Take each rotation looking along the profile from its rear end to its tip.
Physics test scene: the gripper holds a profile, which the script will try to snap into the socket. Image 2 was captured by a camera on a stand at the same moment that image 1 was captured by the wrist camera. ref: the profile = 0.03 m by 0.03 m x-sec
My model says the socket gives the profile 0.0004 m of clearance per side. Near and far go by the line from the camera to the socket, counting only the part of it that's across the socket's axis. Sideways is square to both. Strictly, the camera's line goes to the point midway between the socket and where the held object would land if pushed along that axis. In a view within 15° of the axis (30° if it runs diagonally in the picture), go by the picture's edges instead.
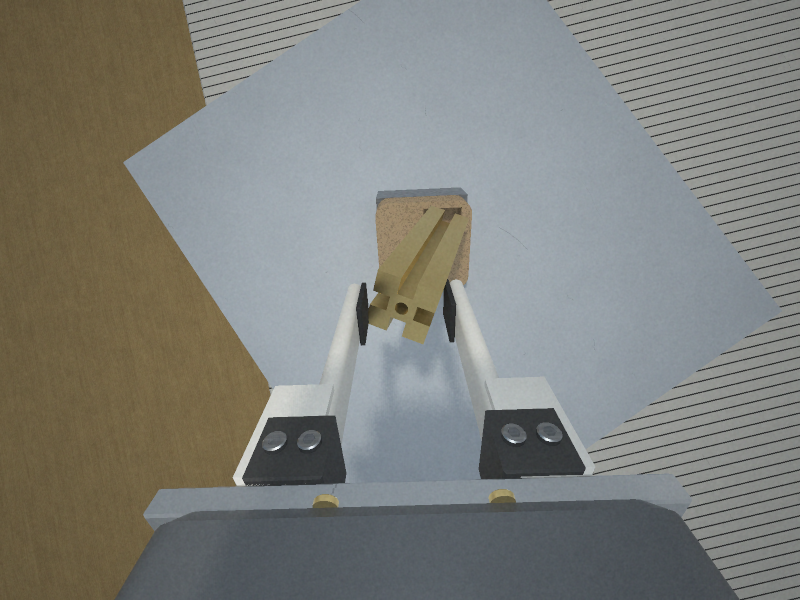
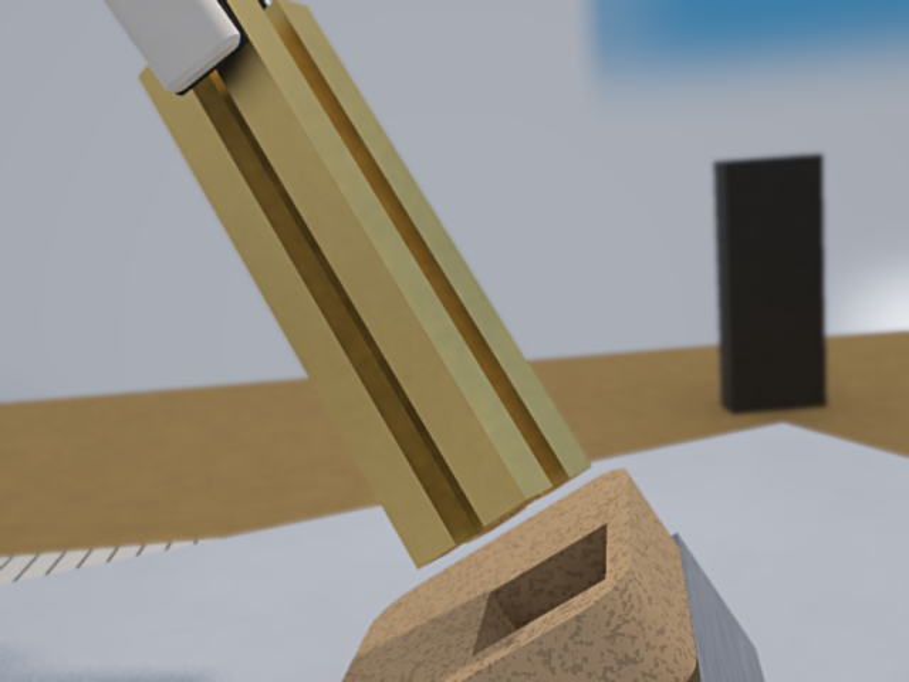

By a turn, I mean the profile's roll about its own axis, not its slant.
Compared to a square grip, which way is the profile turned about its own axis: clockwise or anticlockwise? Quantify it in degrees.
Clockwise, 16.8°
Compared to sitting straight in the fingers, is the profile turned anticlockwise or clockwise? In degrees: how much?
Clockwise, 16.8°
